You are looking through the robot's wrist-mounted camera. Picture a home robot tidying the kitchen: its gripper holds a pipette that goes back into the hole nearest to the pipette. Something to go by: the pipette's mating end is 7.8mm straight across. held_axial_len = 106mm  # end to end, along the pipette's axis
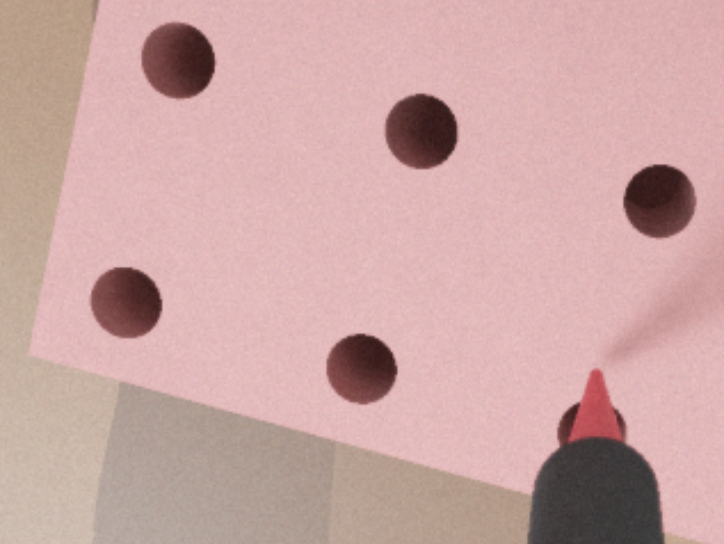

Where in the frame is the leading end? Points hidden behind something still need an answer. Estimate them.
(596, 374)
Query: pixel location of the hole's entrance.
(592, 434)
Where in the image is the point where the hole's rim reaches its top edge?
(592, 399)
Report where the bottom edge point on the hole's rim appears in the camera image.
(592, 468)
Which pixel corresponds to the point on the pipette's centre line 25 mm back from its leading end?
(596, 434)
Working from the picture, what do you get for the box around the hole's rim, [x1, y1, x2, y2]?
[557, 399, 627, 468]
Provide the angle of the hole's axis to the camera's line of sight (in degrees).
12
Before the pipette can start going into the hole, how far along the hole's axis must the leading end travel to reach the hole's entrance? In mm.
Unclear when looking along the axis: roughly 0 to 14 mm. A side view would settle it.
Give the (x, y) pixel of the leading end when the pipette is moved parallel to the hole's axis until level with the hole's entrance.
(596, 370)
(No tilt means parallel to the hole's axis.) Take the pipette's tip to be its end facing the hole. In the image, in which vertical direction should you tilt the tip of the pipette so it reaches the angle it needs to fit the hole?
Down
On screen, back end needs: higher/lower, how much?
Higher, 5°
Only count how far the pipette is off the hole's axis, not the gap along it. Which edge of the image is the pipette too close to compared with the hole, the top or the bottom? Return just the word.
top
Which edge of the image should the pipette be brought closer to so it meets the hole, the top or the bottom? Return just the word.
bottom
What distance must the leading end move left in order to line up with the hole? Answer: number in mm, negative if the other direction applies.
0.5
